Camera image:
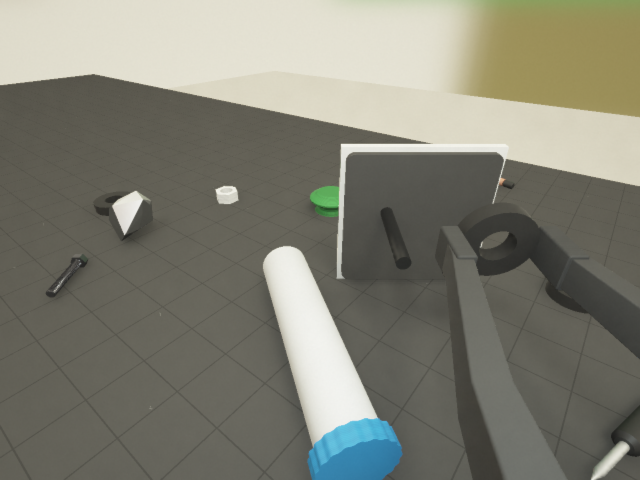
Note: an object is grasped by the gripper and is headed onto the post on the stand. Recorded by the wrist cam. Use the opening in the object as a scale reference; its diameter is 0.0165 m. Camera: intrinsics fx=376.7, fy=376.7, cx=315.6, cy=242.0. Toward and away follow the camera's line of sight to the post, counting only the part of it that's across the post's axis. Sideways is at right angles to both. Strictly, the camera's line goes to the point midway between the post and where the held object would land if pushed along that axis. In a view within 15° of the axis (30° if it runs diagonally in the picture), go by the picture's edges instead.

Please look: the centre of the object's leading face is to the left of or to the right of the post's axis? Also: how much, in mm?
Right, 42 mm

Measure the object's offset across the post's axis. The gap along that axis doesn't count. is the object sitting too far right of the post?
yes

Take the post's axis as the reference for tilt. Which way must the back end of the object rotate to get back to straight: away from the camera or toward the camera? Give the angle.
Toward the camera, 5°
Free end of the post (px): [403, 263]
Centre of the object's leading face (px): [490, 235]
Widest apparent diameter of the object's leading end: 83 px
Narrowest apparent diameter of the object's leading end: 57 px
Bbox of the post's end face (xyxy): [395, 257, 411, 269]
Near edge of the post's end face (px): [400, 257]
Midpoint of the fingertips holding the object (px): [494, 242]
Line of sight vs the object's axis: 43°
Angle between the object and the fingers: 5°
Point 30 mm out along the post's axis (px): [417, 303]
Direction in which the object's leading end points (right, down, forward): [-0.01, -0.61, 0.79]
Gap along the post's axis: 4 mm
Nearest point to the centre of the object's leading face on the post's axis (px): [405, 267]
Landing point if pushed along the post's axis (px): [487, 230]
